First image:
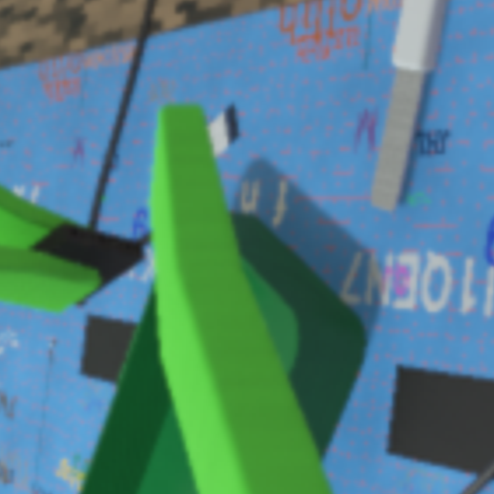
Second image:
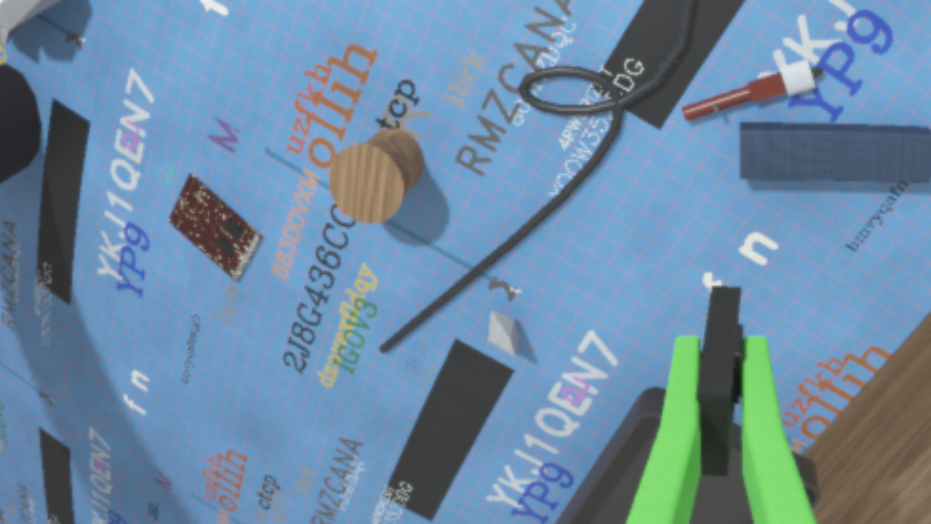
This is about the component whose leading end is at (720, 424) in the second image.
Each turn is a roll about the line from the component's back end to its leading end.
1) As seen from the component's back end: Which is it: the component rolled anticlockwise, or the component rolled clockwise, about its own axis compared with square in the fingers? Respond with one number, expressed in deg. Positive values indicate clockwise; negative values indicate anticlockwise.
5
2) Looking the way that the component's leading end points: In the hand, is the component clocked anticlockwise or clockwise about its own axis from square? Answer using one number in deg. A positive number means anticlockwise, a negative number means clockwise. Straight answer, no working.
-5
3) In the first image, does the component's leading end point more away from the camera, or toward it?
toward
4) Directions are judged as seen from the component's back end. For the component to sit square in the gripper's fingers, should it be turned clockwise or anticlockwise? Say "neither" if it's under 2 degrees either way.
anticlockwise
